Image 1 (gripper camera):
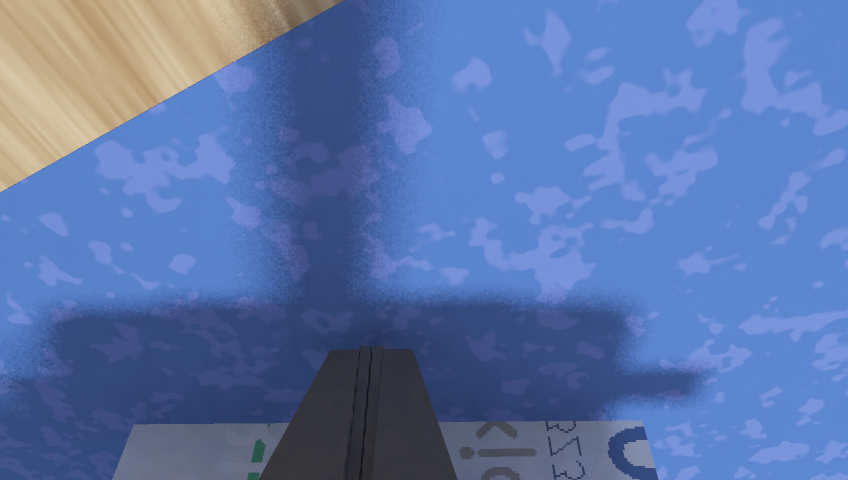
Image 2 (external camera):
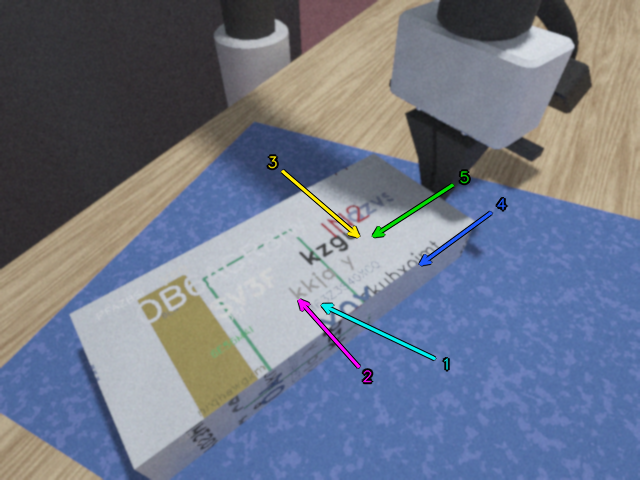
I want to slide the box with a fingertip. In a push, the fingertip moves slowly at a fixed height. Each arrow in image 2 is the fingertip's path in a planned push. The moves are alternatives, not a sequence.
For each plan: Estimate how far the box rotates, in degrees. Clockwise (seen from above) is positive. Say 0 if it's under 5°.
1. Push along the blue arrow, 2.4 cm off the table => 8
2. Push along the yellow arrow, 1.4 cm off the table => 22
